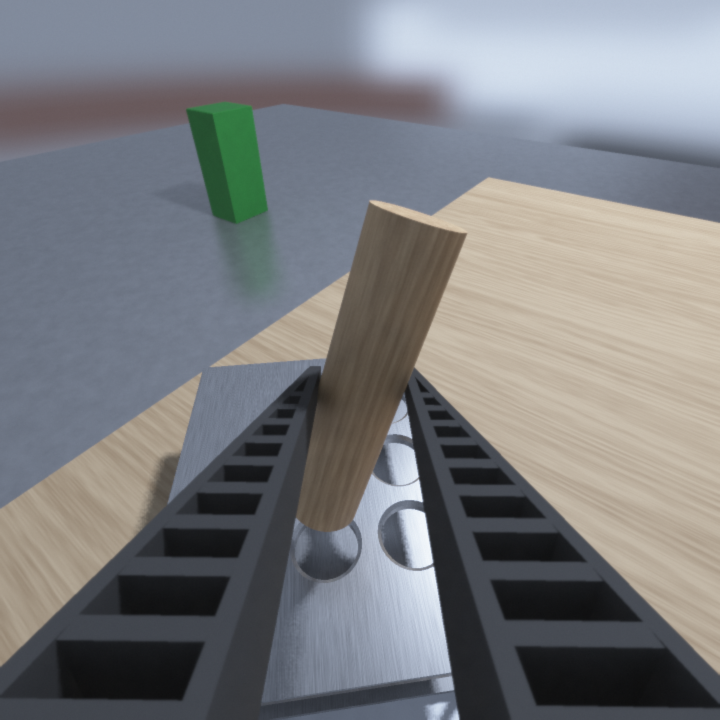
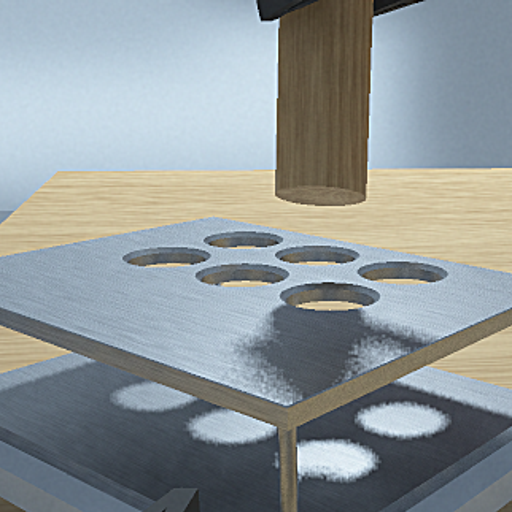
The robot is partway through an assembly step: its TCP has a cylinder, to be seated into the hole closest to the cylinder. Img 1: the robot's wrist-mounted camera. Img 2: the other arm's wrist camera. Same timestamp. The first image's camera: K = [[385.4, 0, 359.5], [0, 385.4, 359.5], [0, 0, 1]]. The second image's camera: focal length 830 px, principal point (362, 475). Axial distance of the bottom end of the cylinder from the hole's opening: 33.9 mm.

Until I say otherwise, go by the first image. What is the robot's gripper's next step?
Tilt the cylinder's tail end 18° to the left and 11° nearer to the camera, pivoting on its tip. Move the cylinder 1.1 mm to the left and 4.7 mm nearer to the camera. Then push it straight in.
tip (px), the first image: (323, 501)
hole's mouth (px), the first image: (326, 543)
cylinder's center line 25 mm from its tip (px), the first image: (336, 461)
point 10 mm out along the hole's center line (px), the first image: (325, 534)
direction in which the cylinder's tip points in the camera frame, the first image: [-0.27, 0.85, 0.45]
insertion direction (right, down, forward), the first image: [0.00, 0.74, 0.67]
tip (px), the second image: (320, 196)
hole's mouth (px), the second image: (330, 295)
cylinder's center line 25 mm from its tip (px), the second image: (322, 121)
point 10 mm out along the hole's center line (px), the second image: (330, 268)
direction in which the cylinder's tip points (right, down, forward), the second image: [-0.04, 0.99, 0.12]
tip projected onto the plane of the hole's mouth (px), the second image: (321, 292)
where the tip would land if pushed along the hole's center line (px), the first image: (327, 533)

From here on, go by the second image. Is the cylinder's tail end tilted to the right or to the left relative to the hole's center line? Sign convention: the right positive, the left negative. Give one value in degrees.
+2
